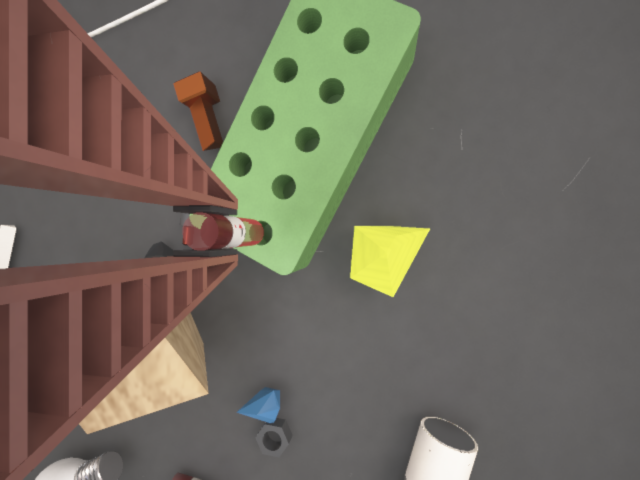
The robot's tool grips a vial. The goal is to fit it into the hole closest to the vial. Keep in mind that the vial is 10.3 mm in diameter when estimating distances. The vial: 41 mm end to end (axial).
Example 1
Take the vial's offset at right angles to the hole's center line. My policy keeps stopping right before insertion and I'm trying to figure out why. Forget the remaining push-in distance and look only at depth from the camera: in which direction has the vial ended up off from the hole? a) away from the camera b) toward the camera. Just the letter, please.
b

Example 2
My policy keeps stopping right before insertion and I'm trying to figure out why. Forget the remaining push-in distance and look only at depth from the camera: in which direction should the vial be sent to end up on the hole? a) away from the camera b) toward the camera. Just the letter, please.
a

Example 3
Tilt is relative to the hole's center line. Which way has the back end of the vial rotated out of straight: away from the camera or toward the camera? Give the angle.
Toward the camera, 2°

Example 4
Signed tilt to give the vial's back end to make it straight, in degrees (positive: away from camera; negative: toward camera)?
+2°
